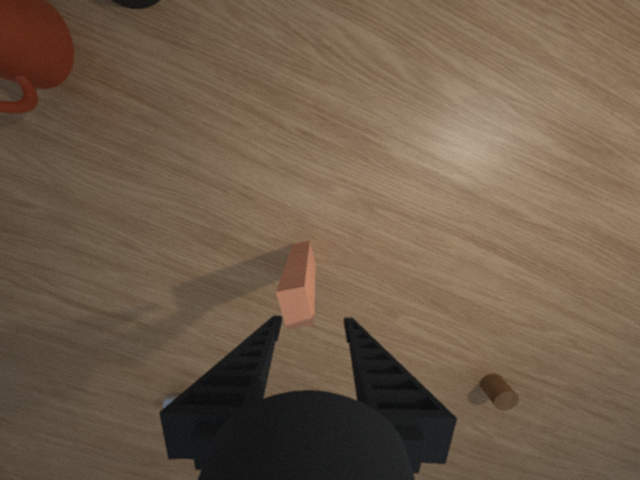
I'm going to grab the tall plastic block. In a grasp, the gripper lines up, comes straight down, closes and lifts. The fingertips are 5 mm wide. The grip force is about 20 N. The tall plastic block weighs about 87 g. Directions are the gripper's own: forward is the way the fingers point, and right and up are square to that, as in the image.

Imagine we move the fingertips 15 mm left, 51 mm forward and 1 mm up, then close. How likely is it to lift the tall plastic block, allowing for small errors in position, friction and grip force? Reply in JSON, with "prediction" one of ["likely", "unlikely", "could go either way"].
{"prediction": "likely"}

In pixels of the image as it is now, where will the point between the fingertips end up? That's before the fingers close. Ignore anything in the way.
(298, 285)

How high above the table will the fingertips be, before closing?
91 mm

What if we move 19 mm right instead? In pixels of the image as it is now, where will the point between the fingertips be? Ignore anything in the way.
(339, 319)

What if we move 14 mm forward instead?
(313, 308)

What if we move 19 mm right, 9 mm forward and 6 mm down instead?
(338, 320)

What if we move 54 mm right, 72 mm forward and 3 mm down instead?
(367, 280)

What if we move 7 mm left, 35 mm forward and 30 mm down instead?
(305, 324)

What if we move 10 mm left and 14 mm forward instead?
(300, 308)

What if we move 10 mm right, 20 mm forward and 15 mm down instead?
(325, 321)

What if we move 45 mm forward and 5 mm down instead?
(313, 294)
